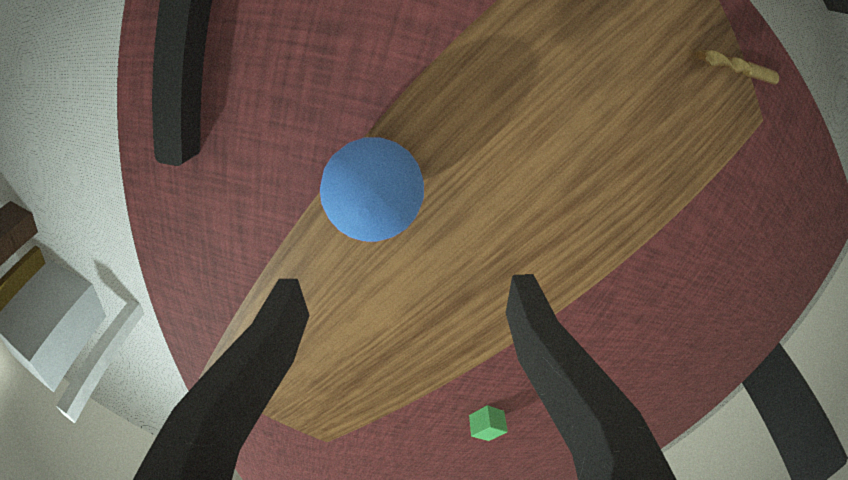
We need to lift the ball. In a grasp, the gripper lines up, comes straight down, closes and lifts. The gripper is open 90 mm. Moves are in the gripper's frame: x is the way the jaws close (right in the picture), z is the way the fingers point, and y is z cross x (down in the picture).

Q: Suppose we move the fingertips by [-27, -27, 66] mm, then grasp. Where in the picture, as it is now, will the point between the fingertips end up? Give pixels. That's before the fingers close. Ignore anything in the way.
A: [358, 182]

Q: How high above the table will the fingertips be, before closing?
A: 25 mm

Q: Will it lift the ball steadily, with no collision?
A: Yes.

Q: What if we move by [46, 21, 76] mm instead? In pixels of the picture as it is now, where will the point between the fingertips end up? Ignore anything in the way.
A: [481, 242]

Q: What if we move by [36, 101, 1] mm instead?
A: [470, 408]
